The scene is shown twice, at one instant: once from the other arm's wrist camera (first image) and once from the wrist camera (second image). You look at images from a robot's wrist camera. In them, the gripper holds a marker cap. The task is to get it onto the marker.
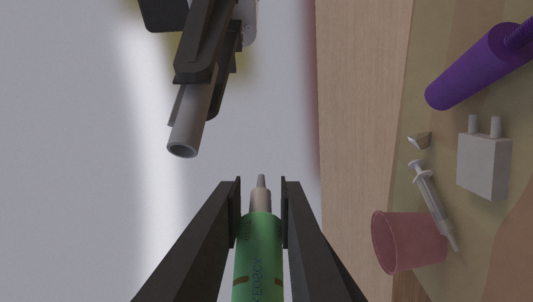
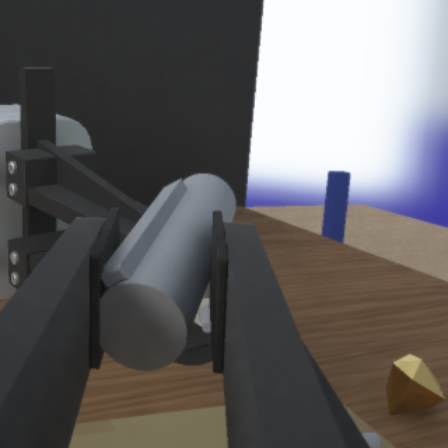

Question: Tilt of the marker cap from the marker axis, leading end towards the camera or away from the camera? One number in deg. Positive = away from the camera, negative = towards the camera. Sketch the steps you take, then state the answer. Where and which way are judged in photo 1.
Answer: Leading end at [182, 151]
30 mm back along its center line: [196, 98]
If it were straight, that would be at [194, 106]
The difference has a component of 9.4 px towards the camera
At about 1.56 px/mm, that's 9.4 / 1.56 = 6.0 mm
Its rear end leans asin(6.0 / 30) = 12° that way, so its leading end points away from the camera
Final answer: 12

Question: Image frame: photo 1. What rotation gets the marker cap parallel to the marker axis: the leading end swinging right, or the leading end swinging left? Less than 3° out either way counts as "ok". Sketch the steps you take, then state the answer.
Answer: Leading end at [182, 151]
30 mm back along its center line: [196, 98]
If it were straight, that would be at [194, 106]
The difference has a component of 2.2 px right
At about 2.08 px/mm, that's 2.2 / 2.08 = 1.1 mm
Its rear end leans asin(1.1 / 30) = 2° that way, so its leading end points left
Final answer: ok
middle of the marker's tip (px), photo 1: [261, 175]
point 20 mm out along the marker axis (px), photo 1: [262, 140]
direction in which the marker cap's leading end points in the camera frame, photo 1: [-0.09, 0.86, -0.51]
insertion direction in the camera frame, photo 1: [-0.01, 0.75, -0.66]
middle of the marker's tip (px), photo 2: [207, 327]
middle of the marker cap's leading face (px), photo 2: [205, 203]
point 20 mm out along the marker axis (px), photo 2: [209, 370]
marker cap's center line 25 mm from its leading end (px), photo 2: [180, 249]
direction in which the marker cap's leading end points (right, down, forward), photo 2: [0.20, -0.26, 0.94]
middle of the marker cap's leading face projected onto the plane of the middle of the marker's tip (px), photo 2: [204, 189]
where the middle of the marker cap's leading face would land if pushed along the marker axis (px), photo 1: [176, 172]
